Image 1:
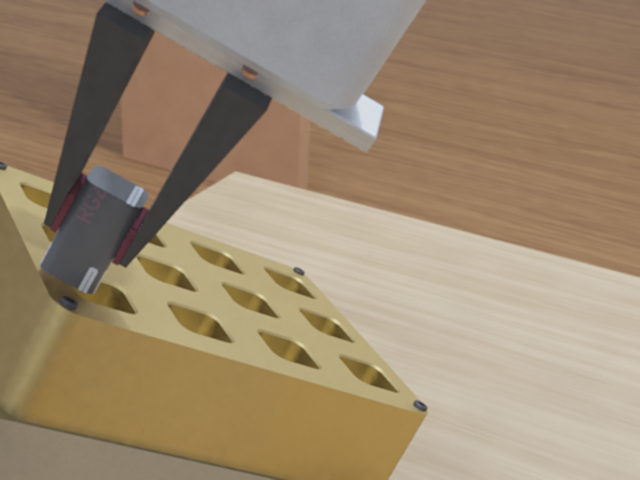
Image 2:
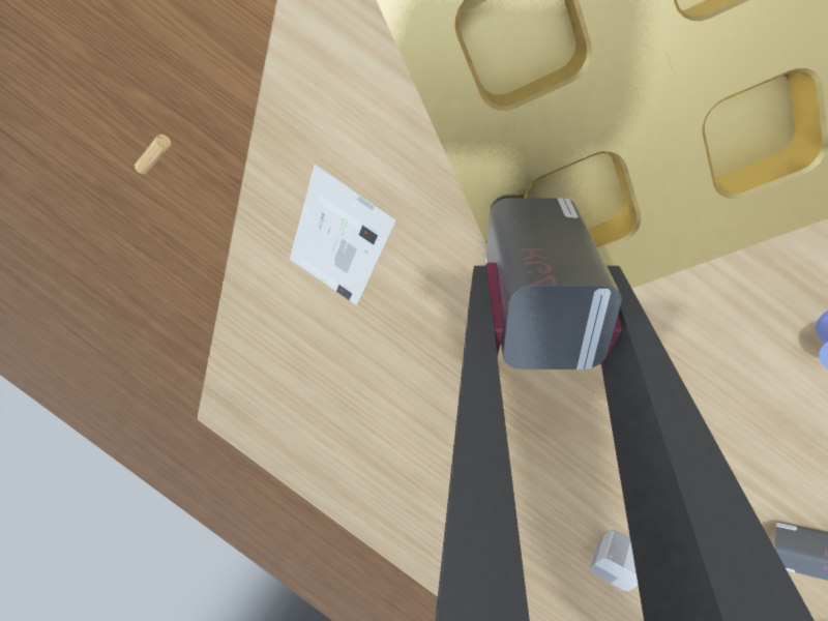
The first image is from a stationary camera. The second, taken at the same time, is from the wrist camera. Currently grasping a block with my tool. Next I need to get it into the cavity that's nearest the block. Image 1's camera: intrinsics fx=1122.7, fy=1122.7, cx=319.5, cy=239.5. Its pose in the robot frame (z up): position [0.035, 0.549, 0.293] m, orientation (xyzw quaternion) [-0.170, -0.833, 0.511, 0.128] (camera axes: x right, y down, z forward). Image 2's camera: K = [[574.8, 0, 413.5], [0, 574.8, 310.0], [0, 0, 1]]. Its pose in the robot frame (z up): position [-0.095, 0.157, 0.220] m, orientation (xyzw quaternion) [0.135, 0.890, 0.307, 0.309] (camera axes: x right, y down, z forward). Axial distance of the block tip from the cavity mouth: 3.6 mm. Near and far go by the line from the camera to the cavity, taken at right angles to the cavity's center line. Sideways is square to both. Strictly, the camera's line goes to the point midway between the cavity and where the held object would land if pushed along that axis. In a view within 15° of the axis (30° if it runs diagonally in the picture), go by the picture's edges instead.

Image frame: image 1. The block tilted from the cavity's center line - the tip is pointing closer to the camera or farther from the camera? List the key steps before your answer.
Tip at (71, 271)
30 mm back along its center line: (112, 197)
If it were straight, that would be at (110, 193)
The difference has a component of 2.1 px closer to the camera
At about 0.78 px/mm, that's 2.1 / 0.78 = 2.7 mm
Its back end leans asin(2.7 / 30) = 5° that way, so its tip points farther from the camera
Answer: farther

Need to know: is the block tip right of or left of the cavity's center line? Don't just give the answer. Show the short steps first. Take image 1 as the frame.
Tip at (71, 271), cavity at (102, 292)
Gap along the axis ≈ 3.6 mm
Pushed straight in, it lands at (66, 280)
Its miss has a component of 36.6 px left
Scale that way ≈ 3.01 px/mm
Offset = 36.6 / 3.01 = 12.2 mm
Answer: left

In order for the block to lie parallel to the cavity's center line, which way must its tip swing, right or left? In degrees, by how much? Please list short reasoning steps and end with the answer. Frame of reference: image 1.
Tip at (71, 271)
30 mm back along its center line: (112, 197)
If it were straight, that would be at (110, 193)
The difference has a component of 3.5 px right
At about 3.11 px/mm, that's 3.5 / 3.11 = 1.1 mm
Its back end leans asin(1.1 / 30) = 2° that way, so its tip points left
Answer: 2° right

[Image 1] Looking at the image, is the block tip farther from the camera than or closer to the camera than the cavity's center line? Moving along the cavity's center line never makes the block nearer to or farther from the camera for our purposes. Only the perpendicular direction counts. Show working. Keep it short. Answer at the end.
Image 1: tip at (71, 271), cavity at (102, 292)
Image 2: tip at (530, 237), cavity at (582, 210)
Let g be the gap along the axis, d the offset away from image 1's camera, and s the offset to the right in image 1
s ≈ -12.2 mm
In image 1 it looks 1.6 mm out along the axis: 0.94 g + 0.33 d + 0.01 s = 1.6
In image 2 it looks -0.6 mm out along the axis: 0.44 g - 0.75 d + 0.49 s = -0.6
Solving: g = 3.6 mm, d = -5.1 mm
Answer: closer

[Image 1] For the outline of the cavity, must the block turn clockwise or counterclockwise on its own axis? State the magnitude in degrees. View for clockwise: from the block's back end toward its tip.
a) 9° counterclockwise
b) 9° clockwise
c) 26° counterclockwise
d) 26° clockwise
c

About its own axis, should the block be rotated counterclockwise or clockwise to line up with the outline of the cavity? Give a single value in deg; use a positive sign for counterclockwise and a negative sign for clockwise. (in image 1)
+26
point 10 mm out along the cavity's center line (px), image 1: (114, 267)
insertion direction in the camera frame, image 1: [-0.47, 0.86, 0.20]
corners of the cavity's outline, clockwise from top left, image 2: (520, 188), (617, 147), (642, 232), (552, 266)
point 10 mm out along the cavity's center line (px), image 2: (592, 228)
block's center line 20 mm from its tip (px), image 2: (545, 285)
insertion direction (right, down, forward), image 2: [0.04, -0.53, 0.85]
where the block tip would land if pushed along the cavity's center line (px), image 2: (528, 230)
